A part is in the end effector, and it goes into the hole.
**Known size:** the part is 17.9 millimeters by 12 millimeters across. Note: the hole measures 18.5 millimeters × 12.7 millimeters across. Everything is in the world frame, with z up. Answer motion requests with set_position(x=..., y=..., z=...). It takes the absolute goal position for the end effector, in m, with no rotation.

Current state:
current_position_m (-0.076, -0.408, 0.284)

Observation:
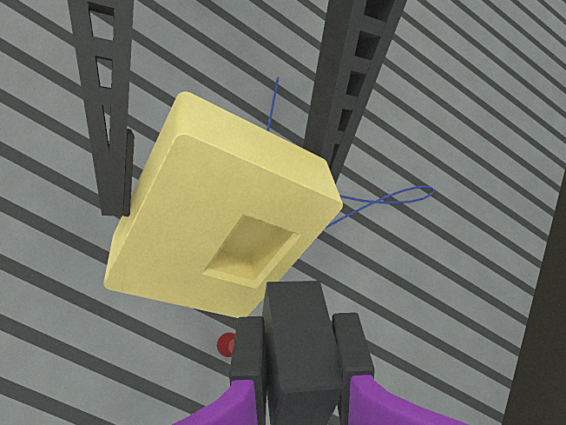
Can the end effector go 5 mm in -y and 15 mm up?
set_position(x=-0.076, y=-0.413, z=0.299)
